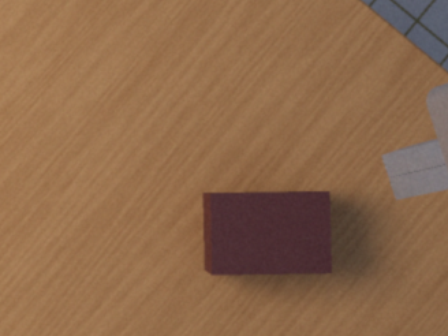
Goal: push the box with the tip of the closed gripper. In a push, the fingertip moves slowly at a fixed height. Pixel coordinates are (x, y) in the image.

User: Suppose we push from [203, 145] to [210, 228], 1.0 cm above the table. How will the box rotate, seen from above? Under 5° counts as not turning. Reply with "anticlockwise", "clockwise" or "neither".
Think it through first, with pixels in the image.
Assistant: In the image, it goes mostly down.
The center of mass is at [265, 231].
The push's line passes left of the center of mass.
Pushing down, left of the center of mass, turns it counterclockwise.
Answer: anticlockwise
